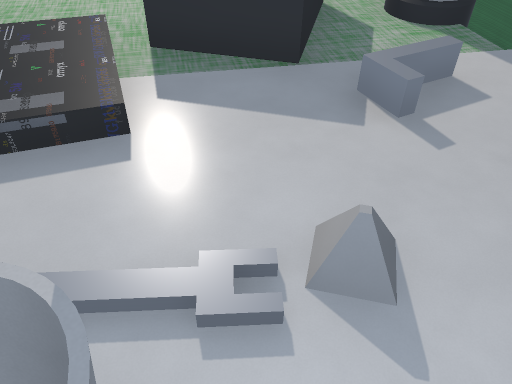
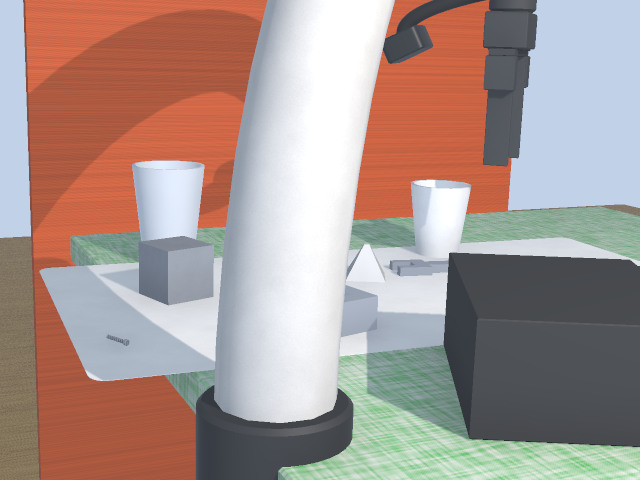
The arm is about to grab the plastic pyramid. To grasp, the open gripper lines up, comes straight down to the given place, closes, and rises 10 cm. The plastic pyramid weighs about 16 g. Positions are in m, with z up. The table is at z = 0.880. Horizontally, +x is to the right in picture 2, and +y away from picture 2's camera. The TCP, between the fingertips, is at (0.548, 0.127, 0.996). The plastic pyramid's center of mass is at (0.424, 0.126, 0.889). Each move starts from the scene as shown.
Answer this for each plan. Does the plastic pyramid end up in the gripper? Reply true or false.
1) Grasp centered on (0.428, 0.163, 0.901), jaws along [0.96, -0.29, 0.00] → false
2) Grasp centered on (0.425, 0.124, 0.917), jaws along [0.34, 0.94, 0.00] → false
